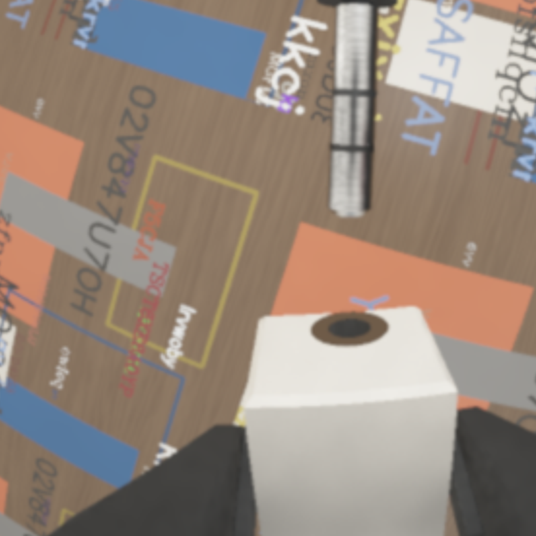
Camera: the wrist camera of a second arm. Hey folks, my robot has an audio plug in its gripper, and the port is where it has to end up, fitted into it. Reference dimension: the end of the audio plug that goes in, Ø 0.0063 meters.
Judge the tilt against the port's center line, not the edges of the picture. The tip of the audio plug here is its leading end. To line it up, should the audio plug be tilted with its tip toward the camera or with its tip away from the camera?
Tilt it 5° with its tip away from the camera.
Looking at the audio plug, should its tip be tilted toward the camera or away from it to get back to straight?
away
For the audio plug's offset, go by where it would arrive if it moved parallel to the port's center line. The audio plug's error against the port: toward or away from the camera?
Toward
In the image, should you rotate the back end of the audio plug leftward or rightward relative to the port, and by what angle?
Leftward, 5°
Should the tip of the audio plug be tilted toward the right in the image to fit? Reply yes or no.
yes
